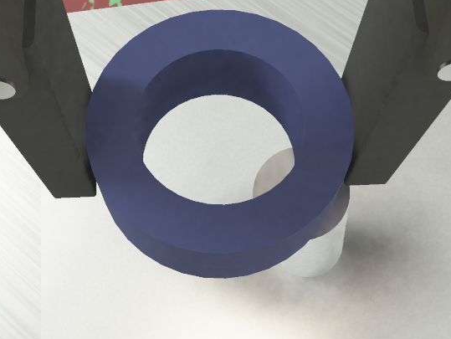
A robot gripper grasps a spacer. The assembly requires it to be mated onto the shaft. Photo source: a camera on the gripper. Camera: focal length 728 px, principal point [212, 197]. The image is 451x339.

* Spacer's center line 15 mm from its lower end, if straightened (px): [206, 137]
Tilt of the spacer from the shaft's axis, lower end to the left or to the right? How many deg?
Left, 10°
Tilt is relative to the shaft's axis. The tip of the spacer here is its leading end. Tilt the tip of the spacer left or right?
Right
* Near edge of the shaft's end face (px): [316, 237]
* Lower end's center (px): [218, 162]
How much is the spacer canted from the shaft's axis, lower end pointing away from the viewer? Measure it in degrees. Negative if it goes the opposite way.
-4
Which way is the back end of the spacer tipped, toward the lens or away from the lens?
Away from the lens
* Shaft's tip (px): [300, 192]
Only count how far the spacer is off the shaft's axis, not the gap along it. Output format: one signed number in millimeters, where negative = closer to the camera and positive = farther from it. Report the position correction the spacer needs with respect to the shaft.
-9
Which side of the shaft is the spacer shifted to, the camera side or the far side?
The far side, 9 mm.
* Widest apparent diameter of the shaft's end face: 97 px
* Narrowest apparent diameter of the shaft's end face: 93 px
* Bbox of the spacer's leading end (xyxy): [100, 58, 337, 278]
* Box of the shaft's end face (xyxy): [252, 146, 349, 240]
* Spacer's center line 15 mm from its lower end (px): [219, 127]
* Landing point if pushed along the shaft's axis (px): [221, 168]
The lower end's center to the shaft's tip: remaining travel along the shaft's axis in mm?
Can't tell exactly from nearly end-on: probably 0 to 15 mm. A look from the side would help.
